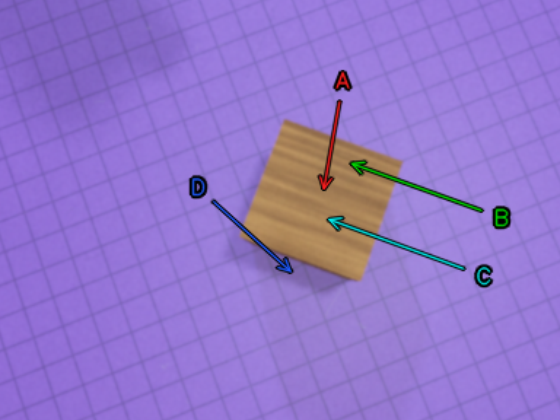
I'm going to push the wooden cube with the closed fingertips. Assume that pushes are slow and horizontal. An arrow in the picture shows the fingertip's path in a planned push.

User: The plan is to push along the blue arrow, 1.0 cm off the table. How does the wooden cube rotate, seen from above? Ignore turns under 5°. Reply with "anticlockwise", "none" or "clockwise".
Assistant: anticlockwise
